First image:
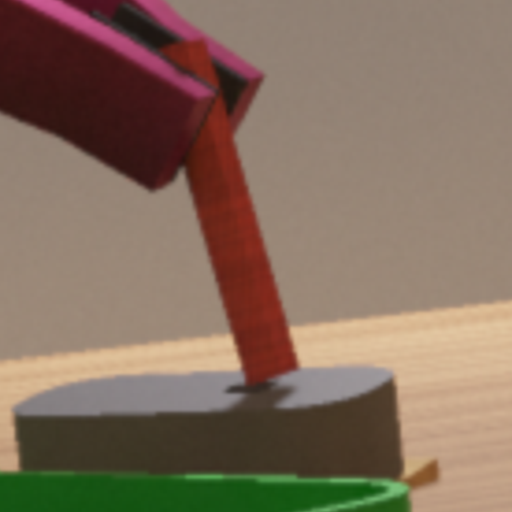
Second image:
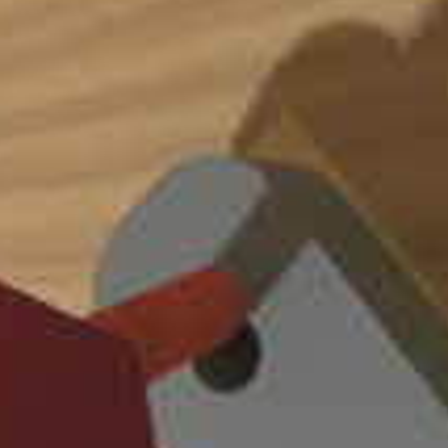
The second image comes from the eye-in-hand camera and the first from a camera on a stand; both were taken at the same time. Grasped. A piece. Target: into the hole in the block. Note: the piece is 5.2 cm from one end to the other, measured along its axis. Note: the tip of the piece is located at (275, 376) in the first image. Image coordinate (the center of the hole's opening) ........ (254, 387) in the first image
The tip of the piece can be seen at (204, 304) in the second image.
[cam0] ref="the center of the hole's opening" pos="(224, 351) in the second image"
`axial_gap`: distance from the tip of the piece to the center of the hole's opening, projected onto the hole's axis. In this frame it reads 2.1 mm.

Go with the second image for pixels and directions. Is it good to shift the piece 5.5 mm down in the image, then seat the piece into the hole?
No. Swing the piece's back end 12.1 degrees up in the image and 3.9 degrees farther from the camera, pivoting on its tip. Turn it 2.5 degrees clockwise, as seen from its back end. Then make that move, and slide it straight in.
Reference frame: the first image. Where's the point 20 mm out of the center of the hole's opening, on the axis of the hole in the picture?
(240, 258)
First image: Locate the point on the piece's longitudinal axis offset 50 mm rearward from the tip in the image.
(182, 56)
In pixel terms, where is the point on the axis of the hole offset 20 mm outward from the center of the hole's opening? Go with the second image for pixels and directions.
(102, 369)
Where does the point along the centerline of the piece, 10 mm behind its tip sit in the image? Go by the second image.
(154, 329)
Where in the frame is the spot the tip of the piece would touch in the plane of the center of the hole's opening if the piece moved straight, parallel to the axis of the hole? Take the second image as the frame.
(215, 303)
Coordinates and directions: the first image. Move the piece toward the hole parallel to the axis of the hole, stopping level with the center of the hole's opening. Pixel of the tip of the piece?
(277, 389)
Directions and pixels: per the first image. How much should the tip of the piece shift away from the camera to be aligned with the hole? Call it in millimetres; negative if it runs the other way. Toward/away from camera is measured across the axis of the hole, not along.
4.3
